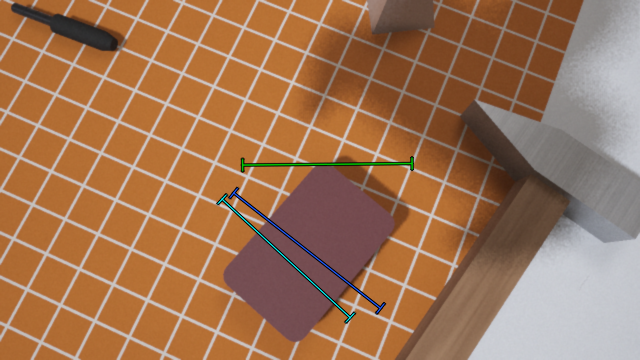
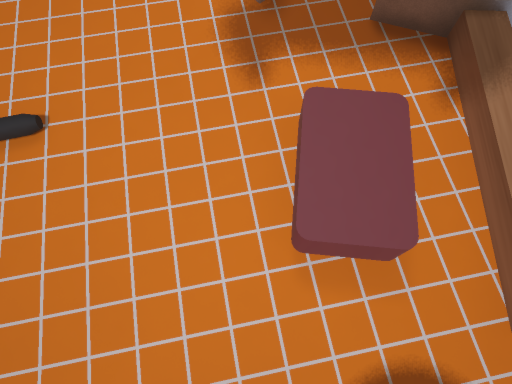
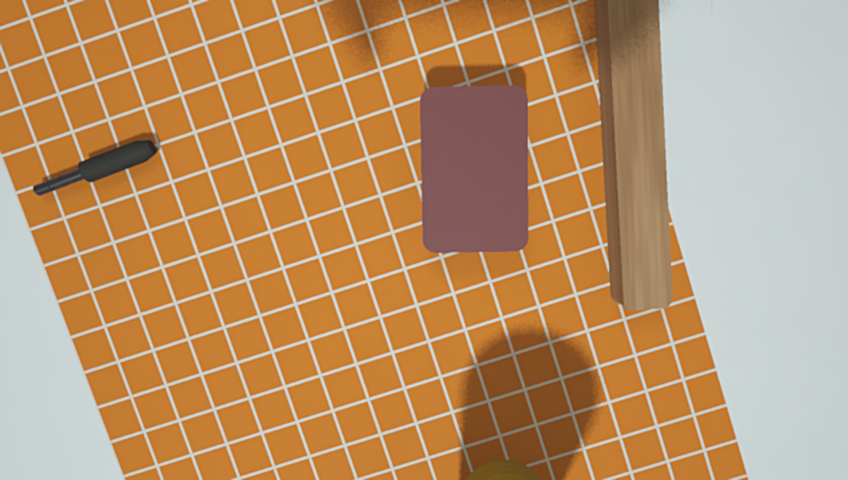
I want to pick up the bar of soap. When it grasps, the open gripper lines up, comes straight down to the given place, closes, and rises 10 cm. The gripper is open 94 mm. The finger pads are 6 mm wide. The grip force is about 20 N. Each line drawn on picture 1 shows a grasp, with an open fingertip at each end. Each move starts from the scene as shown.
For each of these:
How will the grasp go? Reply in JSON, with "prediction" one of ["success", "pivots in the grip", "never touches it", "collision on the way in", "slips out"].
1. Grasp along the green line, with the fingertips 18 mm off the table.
{"prediction": "slips out"}
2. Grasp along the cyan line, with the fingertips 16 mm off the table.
{"prediction": "success"}
